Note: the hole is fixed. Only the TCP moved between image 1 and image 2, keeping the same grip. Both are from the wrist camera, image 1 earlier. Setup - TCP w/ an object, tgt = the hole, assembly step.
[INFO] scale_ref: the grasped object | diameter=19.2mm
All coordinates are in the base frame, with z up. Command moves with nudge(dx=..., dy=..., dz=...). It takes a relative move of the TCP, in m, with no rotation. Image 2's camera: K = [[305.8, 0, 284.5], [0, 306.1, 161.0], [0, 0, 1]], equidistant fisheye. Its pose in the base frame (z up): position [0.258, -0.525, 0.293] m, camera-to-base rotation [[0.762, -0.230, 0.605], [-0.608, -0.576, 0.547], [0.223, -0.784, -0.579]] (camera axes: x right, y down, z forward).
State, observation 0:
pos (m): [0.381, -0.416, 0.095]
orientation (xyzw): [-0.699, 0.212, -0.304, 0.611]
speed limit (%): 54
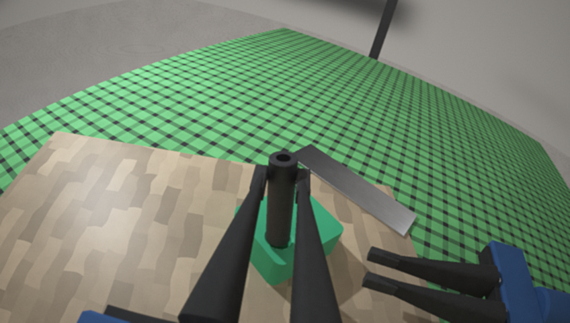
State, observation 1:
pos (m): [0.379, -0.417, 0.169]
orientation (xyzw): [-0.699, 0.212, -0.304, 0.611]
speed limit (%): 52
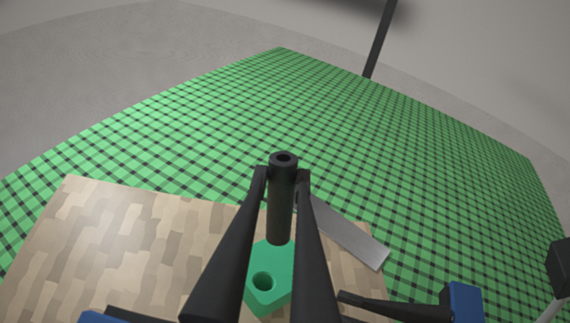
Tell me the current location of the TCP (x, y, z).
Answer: [0.379, -0.417, 0.169]
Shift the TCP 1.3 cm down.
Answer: nudge(dx=0.000, dy=0.000, dz=-0.013)
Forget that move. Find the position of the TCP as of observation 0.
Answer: [0.381, -0.416, 0.095]
